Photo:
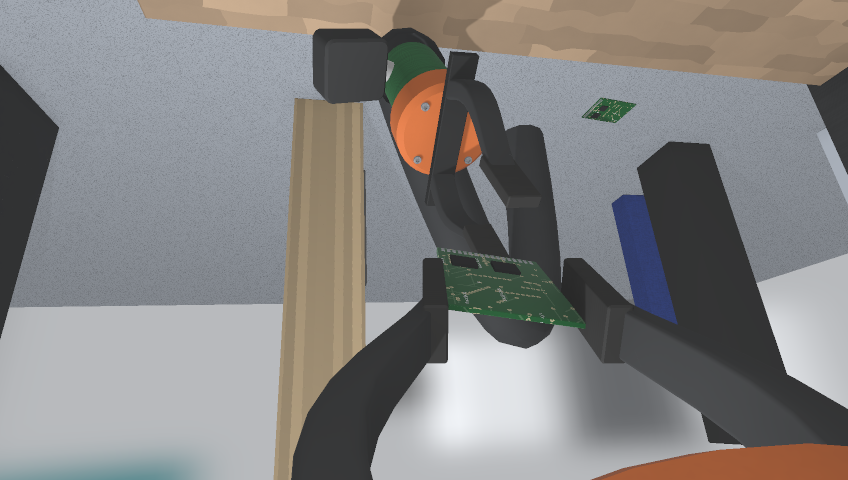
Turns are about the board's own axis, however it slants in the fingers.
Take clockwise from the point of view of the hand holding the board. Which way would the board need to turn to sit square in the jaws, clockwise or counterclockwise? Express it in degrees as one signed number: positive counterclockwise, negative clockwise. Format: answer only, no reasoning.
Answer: +9
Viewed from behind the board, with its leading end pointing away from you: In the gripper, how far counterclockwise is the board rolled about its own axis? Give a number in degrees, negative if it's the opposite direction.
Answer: -9
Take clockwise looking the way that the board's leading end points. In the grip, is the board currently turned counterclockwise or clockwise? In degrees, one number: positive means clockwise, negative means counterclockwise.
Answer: +9
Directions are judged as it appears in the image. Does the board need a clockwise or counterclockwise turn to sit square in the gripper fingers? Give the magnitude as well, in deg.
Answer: 9 degrees counterclockwise
